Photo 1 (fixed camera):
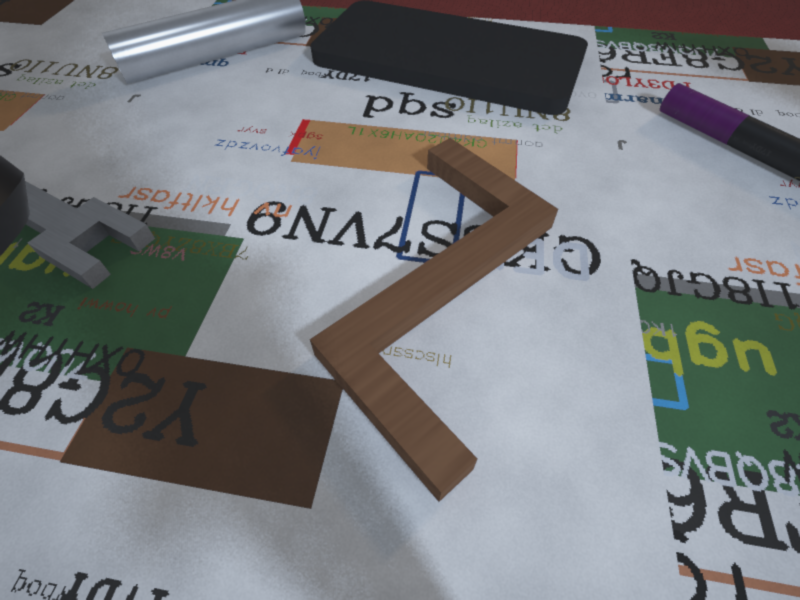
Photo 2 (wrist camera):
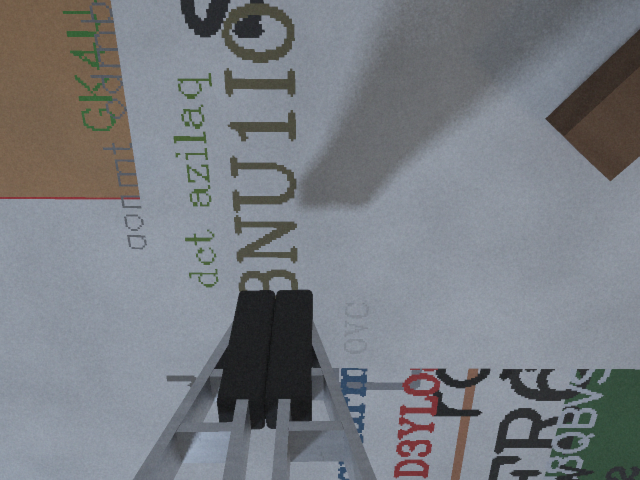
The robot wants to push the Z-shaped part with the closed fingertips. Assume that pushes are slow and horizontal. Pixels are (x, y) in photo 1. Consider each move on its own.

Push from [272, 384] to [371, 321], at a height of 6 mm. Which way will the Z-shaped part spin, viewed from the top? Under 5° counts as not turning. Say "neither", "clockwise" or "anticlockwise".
neither

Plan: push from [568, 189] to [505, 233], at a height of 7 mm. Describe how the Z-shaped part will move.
It slides along with almost no turn.

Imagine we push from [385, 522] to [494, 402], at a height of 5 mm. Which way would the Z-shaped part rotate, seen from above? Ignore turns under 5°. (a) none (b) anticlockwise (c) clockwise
b

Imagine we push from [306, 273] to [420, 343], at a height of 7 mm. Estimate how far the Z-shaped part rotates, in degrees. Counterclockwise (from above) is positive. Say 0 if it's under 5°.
20

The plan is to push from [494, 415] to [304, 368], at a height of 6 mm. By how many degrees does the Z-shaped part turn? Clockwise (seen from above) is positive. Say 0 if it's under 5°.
26

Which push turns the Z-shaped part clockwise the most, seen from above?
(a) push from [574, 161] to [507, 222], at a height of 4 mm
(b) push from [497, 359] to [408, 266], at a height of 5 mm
(b)

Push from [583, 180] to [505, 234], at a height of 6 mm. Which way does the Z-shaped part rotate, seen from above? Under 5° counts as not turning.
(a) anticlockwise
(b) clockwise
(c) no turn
c

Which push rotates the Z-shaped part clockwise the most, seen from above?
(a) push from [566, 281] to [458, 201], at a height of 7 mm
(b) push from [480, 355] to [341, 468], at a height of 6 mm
(b)
